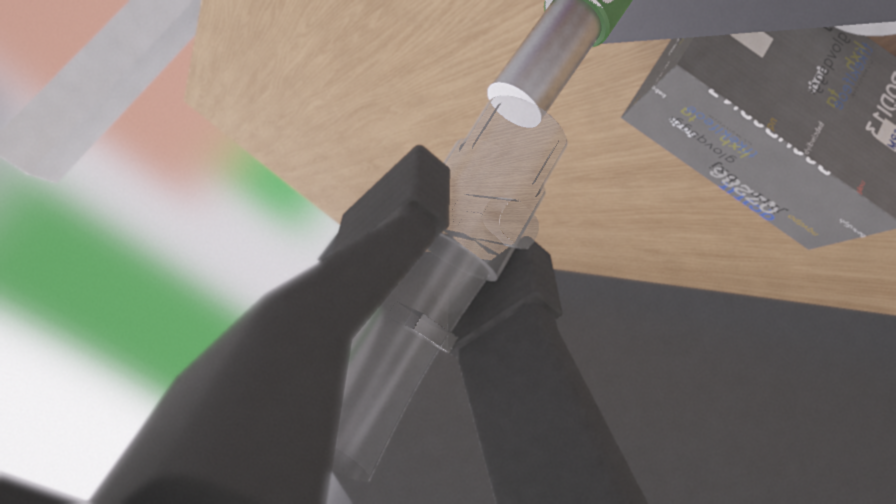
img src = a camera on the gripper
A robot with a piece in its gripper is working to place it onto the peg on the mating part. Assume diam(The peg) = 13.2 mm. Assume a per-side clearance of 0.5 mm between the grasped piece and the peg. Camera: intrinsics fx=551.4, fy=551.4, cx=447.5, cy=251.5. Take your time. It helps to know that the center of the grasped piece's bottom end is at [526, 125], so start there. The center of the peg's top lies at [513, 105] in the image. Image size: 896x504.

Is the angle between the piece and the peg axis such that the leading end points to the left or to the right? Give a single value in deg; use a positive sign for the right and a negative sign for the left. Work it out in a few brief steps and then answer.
Leading end at [526, 125]
50 mm back along its center line: [394, 343]
If it were straight, that would be at [381, 334]
The difference has a component of 16.1 px to the right
At about 5.56 px/mm, that's 16.1 / 5.56 = 2.9 mm
Its tail end leans asin(2.9 / 50) = 3° that way, so its leading end points to the left
=> -3
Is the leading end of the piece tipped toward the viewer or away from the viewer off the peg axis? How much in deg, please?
Toward, 1 degree
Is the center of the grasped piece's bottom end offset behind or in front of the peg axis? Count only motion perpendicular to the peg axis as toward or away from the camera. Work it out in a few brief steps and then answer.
Leading end at [526, 125], peg at [513, 105]
Gap along the axis ≈ 5.6 mm
Pushed straight on, it lands at [541, 105]
Its miss has a component of 16.6 px toward the viewer
Scale that way ≈ 2.53 px/mm
Offset = 16.6 / 2.53 = 6.6 mm
=> In front
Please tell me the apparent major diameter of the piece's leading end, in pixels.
91 px
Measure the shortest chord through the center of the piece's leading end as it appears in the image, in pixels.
43 px
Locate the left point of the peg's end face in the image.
[488, 87]
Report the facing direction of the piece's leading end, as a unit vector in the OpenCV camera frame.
[0.51, -0.84, 0.21]
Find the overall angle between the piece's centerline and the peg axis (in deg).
4 degrees
